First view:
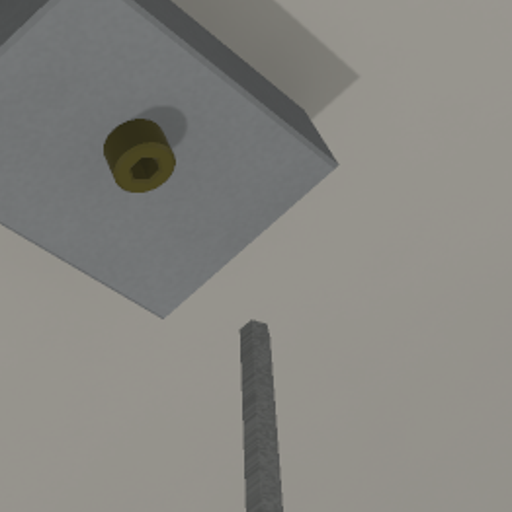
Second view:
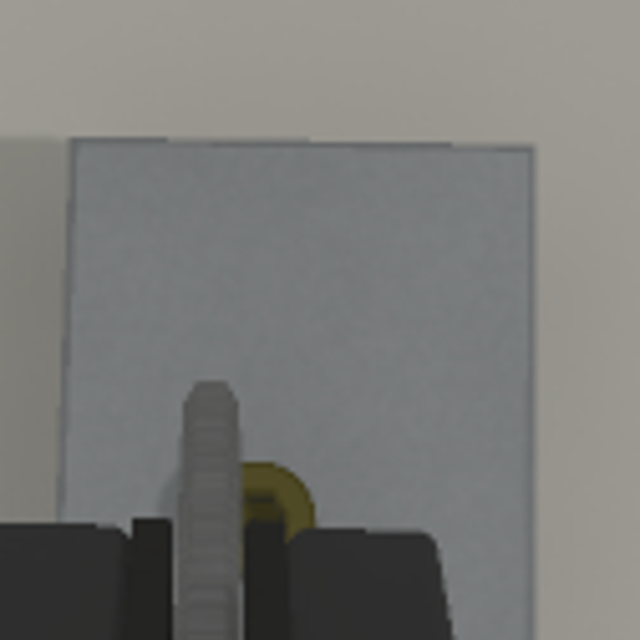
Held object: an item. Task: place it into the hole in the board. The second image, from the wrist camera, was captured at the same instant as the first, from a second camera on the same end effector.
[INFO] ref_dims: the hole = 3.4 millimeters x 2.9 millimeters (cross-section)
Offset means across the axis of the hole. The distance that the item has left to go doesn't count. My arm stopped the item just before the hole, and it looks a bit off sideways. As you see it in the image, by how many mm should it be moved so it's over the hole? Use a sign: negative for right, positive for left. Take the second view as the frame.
-2 mm
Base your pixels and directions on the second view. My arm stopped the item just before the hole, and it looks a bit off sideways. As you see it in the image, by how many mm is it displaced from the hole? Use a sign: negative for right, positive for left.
+2 mm
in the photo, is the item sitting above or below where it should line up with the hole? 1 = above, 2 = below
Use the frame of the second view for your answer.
1
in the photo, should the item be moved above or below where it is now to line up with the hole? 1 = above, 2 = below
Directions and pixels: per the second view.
2
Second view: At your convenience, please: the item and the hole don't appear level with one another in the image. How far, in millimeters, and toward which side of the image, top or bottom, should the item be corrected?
Toward the bottom, 3 mm
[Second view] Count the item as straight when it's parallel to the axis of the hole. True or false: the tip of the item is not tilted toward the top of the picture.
False
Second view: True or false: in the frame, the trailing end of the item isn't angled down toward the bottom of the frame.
False
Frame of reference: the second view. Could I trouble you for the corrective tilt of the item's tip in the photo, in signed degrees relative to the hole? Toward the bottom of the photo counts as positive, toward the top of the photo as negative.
+26°
